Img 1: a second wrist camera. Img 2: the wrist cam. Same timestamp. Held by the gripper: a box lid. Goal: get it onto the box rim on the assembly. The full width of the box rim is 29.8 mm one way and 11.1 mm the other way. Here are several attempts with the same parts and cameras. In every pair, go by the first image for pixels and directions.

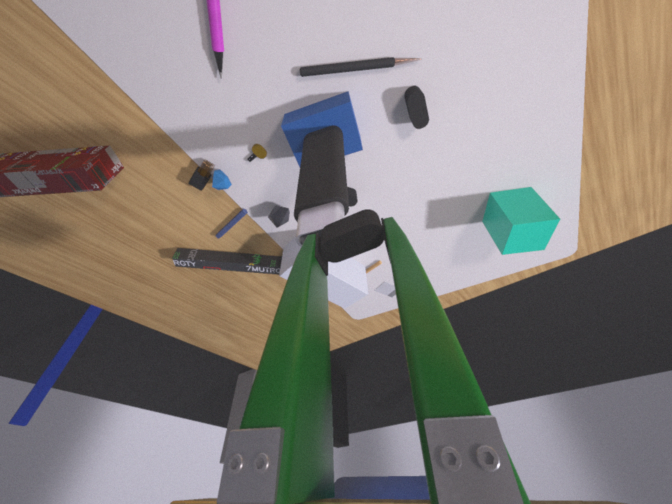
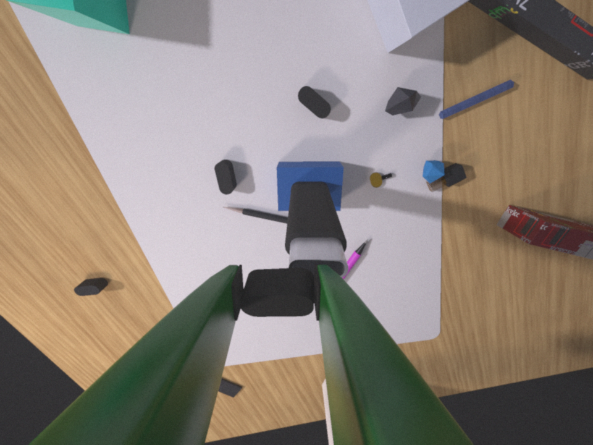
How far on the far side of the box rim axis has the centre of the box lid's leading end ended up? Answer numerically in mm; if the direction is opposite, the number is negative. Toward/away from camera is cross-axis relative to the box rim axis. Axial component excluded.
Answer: -9.0
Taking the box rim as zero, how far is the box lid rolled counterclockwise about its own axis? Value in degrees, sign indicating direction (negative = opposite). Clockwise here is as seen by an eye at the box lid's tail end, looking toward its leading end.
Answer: 7
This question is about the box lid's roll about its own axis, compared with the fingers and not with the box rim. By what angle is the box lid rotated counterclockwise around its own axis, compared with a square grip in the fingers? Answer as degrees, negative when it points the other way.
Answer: 8
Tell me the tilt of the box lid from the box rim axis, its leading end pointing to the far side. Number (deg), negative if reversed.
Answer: 11

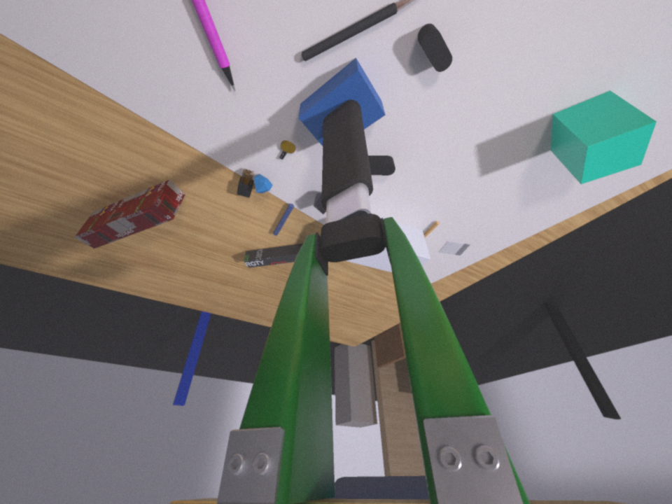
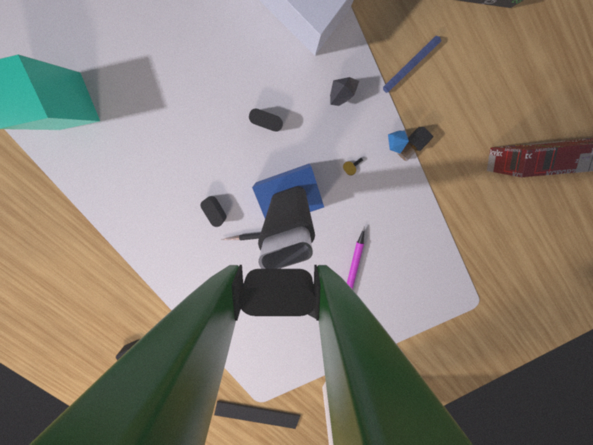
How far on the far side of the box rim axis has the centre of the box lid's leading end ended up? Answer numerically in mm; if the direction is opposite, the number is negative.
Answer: -8.0
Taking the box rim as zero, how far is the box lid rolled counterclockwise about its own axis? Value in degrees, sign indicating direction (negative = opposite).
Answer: -19
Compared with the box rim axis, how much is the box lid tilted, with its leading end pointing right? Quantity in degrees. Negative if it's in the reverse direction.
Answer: 0
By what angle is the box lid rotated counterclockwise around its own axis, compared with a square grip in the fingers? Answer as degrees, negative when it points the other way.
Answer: 0
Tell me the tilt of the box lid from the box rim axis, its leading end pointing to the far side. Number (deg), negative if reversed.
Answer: 0

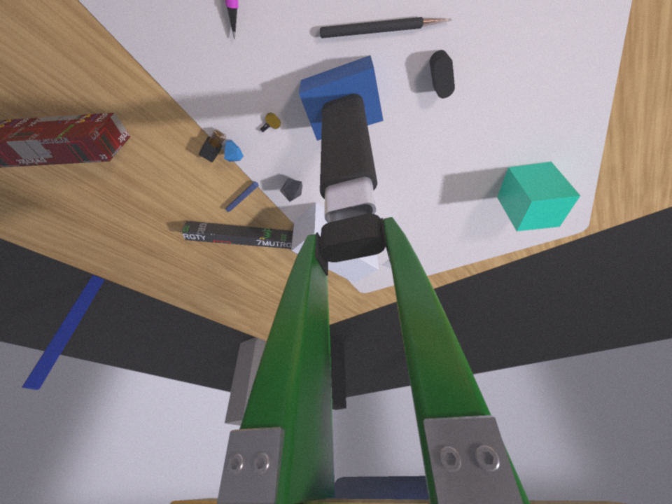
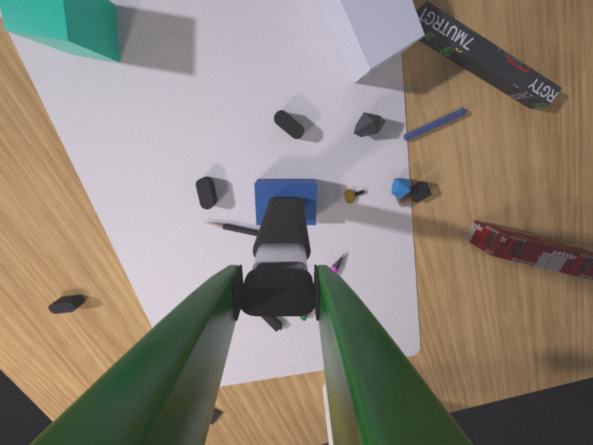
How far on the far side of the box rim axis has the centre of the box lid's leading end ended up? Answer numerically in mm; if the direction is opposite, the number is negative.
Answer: 0.0
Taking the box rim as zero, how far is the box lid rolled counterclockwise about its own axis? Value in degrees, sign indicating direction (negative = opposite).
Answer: 0
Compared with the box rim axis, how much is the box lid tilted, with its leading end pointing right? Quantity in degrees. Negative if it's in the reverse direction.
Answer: 0
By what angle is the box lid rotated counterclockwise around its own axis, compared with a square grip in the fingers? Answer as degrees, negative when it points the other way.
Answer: 0
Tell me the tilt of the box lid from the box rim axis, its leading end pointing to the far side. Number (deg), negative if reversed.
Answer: 0

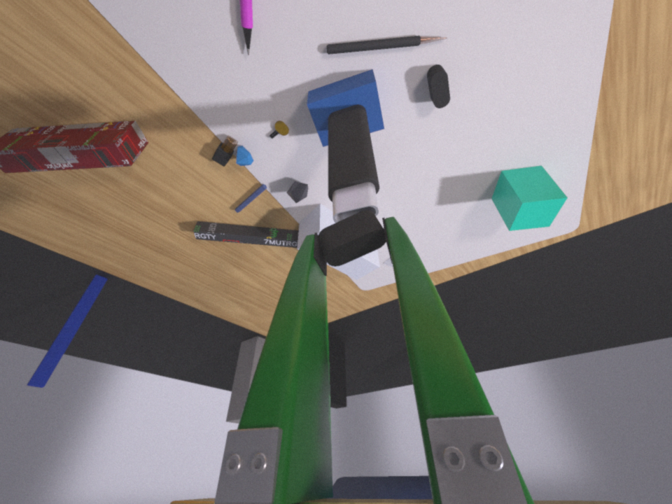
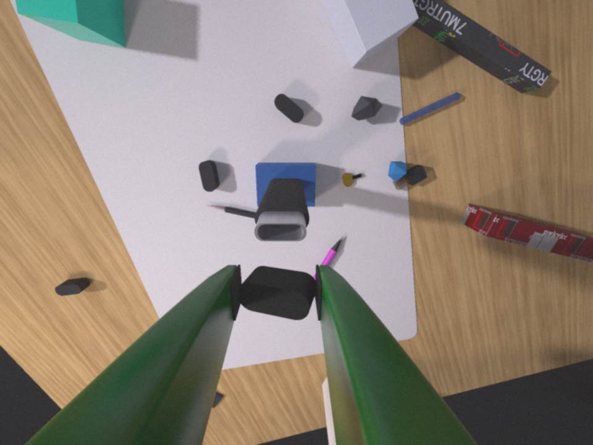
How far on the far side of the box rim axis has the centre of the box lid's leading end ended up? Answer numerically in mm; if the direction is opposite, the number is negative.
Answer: -15.4
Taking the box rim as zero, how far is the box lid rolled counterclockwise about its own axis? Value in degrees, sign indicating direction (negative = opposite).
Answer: 0
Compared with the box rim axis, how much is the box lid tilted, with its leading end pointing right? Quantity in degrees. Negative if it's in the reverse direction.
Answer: -16
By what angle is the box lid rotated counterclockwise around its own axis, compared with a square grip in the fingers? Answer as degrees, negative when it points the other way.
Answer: 0
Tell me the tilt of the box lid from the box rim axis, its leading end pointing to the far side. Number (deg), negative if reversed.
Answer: 3
